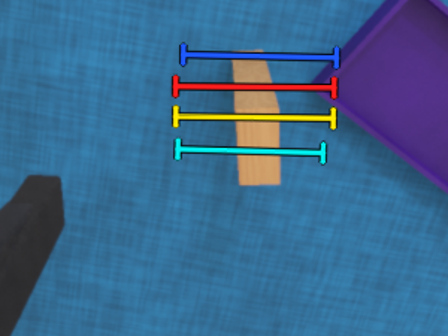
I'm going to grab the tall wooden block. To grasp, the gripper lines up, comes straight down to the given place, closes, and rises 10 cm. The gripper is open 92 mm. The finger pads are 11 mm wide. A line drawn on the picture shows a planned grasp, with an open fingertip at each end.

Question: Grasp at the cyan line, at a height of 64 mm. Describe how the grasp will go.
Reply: It's held firmly, and lifts cleanly.
